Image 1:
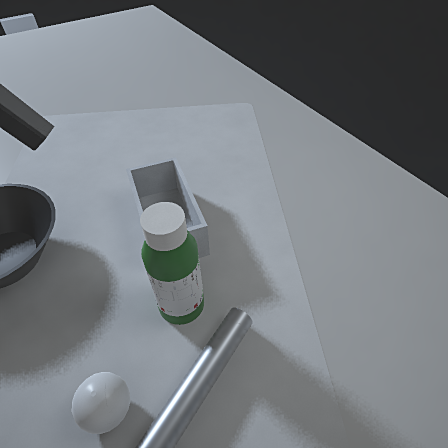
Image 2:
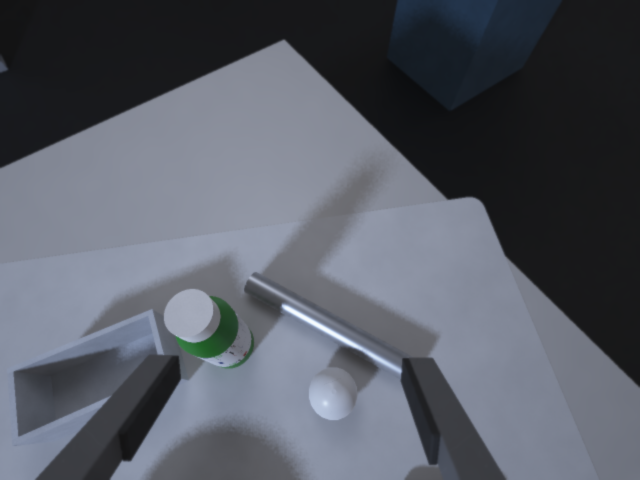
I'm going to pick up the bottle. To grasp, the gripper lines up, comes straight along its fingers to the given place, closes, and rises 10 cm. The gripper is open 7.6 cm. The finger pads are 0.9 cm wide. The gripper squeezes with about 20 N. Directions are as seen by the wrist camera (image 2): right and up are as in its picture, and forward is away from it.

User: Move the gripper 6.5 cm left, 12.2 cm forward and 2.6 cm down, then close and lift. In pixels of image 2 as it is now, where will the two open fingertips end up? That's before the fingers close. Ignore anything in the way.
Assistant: (156, 341) and (266, 343)

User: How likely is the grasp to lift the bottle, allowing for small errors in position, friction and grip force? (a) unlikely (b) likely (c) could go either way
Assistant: b

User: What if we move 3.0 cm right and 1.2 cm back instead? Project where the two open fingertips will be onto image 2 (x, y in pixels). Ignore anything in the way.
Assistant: (263, 380) and (507, 382)

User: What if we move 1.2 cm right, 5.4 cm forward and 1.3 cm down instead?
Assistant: (246, 355) and (399, 356)
